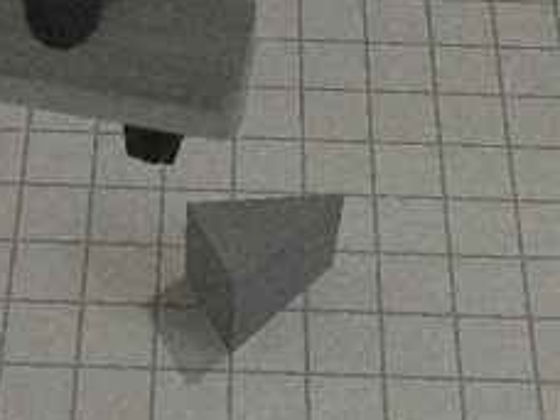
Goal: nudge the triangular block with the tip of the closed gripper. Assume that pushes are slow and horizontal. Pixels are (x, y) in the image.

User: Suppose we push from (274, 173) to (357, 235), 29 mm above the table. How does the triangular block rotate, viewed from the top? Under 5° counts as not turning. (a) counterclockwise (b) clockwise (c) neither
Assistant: b
